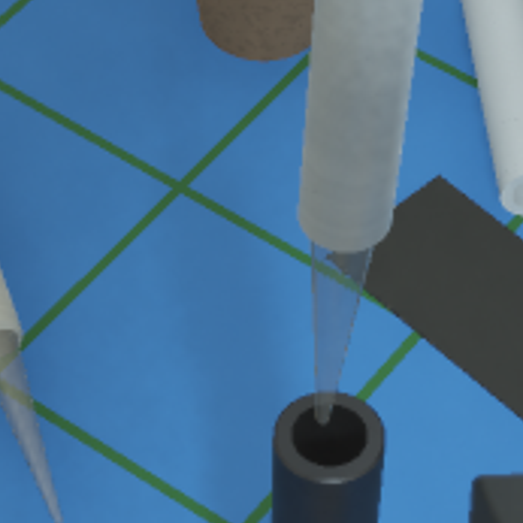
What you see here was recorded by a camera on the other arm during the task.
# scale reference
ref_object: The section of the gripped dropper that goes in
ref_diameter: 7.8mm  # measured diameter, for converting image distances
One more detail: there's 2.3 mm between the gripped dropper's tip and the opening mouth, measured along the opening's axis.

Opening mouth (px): (329, 434)
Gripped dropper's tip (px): (322, 419)
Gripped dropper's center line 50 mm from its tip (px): (349, 169)
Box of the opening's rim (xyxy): [291, 404, 367, 466]
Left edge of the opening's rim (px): (291, 432)
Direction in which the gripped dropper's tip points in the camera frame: [-0.01, 0.51, 0.86]
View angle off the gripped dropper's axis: 33°
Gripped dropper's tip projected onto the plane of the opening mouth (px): (322, 429)
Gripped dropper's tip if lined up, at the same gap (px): (330, 424)
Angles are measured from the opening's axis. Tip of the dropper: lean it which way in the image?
Right
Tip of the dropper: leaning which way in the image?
Left
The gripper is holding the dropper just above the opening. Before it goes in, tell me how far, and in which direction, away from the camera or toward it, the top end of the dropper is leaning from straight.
3 degrees, toward the camera
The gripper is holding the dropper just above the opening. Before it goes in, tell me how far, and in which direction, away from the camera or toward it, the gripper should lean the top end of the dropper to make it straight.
3 degrees, away from the camera
